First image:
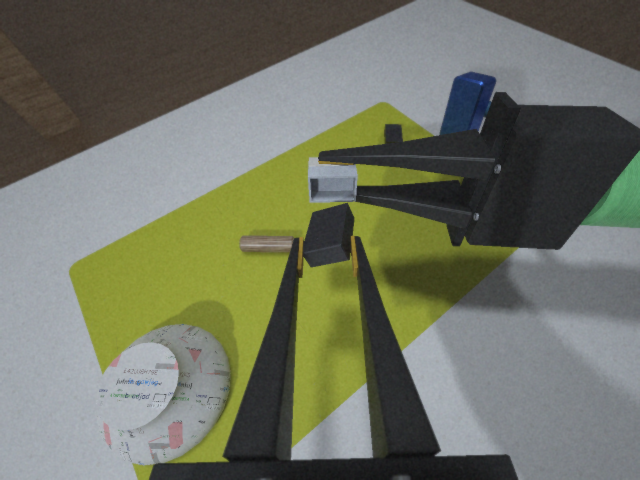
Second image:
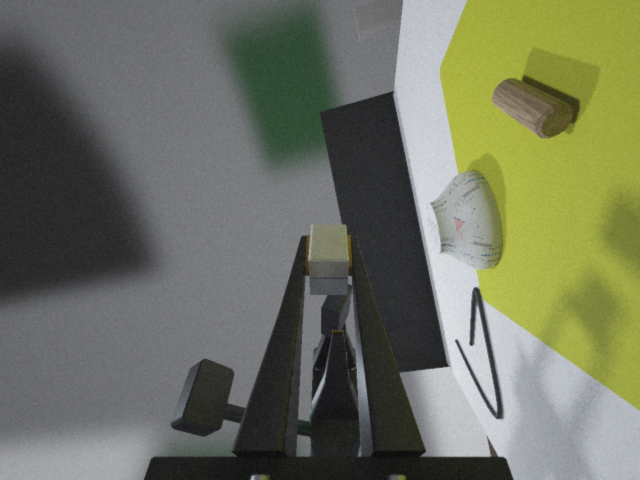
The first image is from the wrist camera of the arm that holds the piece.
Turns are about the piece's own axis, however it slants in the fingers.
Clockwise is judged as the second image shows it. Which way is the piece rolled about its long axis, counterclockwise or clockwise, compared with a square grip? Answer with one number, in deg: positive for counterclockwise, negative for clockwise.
-23
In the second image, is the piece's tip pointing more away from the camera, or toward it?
toward
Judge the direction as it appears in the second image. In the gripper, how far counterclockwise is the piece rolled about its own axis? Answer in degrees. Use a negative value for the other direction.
-23
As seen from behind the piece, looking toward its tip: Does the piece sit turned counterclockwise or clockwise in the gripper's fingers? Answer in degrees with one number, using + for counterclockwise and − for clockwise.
23
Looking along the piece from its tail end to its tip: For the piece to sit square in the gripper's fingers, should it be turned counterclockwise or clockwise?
clockwise
